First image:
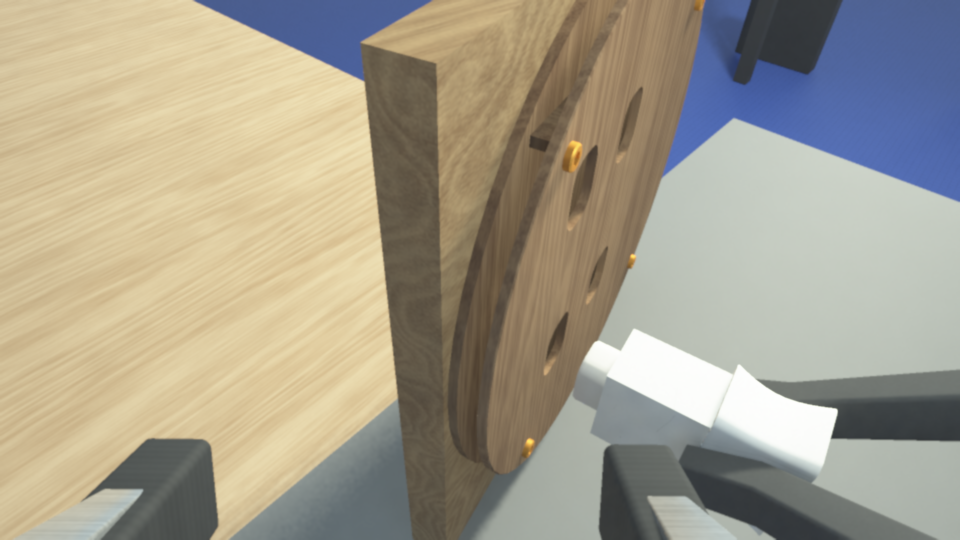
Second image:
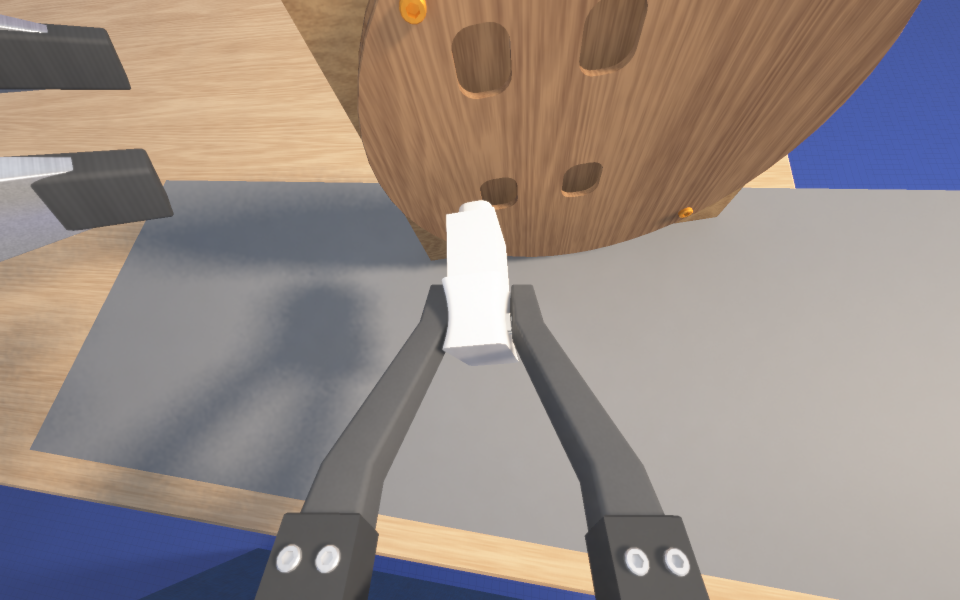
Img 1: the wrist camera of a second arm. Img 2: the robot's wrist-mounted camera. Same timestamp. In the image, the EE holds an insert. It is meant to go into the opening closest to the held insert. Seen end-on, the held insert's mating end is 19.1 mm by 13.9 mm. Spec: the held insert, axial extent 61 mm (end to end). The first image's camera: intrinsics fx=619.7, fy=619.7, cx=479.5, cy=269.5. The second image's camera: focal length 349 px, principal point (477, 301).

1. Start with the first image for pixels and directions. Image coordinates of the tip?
(584, 369)

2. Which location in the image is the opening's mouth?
(556, 343)

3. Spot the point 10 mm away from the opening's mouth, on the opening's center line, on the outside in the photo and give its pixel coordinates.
(585, 355)

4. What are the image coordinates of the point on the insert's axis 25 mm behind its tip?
(664, 409)

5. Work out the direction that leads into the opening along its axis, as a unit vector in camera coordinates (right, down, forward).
[-0.88, -0.35, 0.33]

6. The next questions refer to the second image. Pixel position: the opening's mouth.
(499, 194)

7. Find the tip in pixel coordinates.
(477, 213)

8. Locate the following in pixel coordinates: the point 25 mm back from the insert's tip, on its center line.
(480, 267)

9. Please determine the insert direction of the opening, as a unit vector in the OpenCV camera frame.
[-0.10, -0.93, 0.36]

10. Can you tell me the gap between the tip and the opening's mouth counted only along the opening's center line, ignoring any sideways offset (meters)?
0.0128

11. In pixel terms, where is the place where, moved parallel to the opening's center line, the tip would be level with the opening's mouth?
(475, 189)

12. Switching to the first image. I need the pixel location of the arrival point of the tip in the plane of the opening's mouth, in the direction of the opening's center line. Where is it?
(545, 352)

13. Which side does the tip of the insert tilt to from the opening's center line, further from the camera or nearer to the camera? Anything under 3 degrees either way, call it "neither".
neither

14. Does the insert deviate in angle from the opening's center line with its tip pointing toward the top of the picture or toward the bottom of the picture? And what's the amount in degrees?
4 degrees up

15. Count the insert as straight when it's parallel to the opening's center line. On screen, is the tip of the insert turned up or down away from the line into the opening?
up

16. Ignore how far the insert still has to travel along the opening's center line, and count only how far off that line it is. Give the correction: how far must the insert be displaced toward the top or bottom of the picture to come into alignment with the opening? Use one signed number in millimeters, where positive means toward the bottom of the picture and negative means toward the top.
-3.9 mm

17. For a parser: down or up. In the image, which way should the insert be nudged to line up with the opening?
up

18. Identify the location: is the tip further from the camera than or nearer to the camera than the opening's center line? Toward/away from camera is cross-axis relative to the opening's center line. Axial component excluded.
nearer

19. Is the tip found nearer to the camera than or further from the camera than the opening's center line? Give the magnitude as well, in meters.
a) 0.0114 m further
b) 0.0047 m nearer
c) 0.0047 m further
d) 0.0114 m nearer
d

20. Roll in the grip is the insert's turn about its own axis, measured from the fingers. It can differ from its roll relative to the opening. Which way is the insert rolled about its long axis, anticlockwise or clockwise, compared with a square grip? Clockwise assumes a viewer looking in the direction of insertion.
anticlockwise

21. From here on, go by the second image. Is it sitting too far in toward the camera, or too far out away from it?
Too far in toward the camera

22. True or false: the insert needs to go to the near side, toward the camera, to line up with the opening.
False
